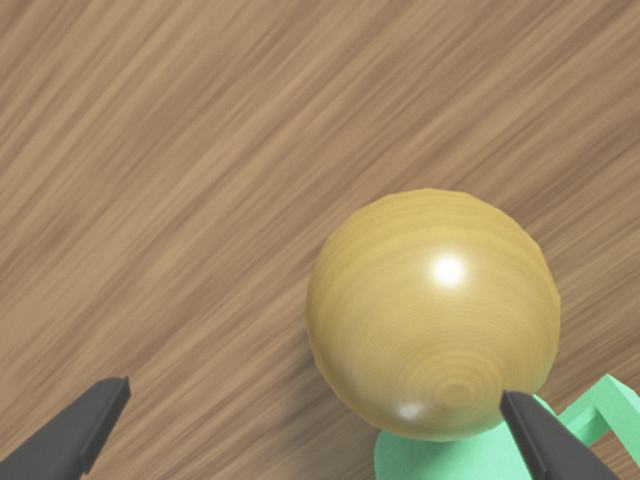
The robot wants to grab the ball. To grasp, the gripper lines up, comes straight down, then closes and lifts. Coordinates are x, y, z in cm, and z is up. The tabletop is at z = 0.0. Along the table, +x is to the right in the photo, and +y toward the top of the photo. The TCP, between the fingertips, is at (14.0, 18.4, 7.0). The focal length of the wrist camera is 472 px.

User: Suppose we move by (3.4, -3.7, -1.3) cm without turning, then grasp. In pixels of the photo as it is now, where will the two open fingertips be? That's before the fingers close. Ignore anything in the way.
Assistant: (308, 468) and (596, 478)

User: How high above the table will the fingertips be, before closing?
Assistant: 5.7 cm

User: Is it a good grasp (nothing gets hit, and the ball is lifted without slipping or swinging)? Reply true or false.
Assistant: false

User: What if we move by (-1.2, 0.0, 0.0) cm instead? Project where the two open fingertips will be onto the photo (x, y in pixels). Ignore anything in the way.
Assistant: (67, 384) and (437, 397)
